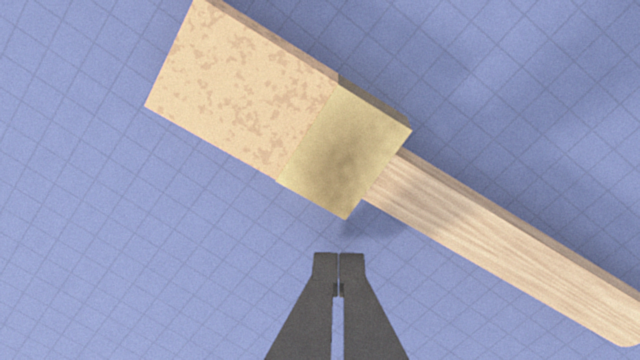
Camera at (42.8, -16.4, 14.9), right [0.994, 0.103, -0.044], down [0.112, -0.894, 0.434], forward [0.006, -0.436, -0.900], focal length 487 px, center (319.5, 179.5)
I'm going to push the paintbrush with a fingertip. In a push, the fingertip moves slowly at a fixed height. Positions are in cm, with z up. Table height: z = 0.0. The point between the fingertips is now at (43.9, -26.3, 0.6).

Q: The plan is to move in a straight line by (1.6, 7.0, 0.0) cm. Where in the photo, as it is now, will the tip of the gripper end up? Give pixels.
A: (421, 69)

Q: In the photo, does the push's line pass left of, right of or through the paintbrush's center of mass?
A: Left of it

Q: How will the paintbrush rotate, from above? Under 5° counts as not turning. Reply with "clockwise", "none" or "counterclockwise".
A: clockwise

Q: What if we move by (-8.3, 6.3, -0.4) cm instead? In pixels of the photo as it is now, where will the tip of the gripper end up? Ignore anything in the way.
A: (93, 50)
